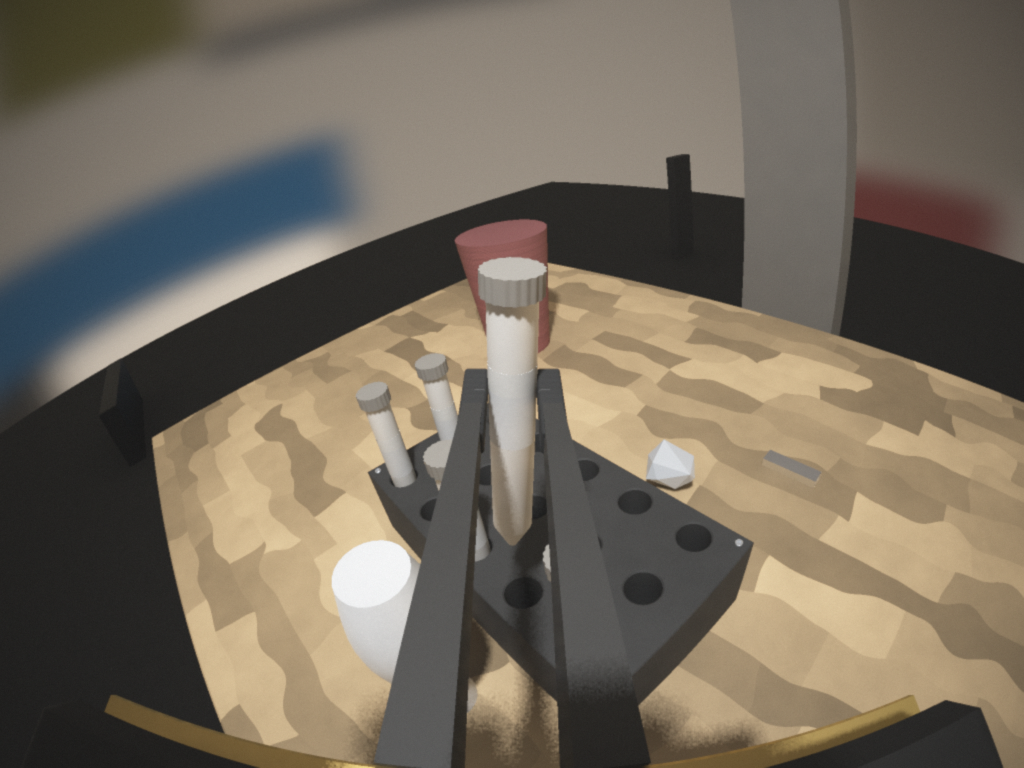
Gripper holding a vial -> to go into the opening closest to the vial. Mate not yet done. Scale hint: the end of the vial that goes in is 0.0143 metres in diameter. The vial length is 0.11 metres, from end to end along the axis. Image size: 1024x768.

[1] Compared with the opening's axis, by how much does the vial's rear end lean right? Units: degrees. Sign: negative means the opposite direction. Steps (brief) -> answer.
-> Leading end at (512, 542)
50 mm back along its center line: (512, 446)
If it were straight, that would be at (488, 445)
The difference has a component of 22.9 px right
At about 3.07 px/mm, that's 22.9 / 3.07 = 7.5 mm
Its rear end leans asin(7.5 / 50) = 9° that way, so its leading end points left
Answer: 9
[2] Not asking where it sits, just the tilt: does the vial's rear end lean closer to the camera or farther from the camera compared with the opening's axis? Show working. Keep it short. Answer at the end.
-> Leading end at (512, 542)
50 mm back along its center line: (512, 446)
If it were straight, that would be at (488, 445)
The difference has a component of 5.2 px closer to the camera
At about 1.91 px/mm, that's 5.2 / 1.91 = 2.7 mm
Its rear end leans asin(2.7 / 50) = 3° that way, so its leading end points farther from the camera
Answer: closer
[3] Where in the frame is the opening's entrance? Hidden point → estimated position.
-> (523, 591)
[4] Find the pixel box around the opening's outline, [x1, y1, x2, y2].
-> [503, 576, 542, 607]
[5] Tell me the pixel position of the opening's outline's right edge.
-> (542, 586)
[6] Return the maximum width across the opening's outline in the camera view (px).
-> 39
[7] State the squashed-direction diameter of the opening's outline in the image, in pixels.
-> 31
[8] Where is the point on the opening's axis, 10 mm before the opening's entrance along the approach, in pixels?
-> (519, 579)
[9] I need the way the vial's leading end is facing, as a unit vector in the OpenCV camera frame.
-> [0.00, 0.83, 0.55]
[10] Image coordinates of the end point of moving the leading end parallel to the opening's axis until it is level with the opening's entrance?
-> (524, 590)
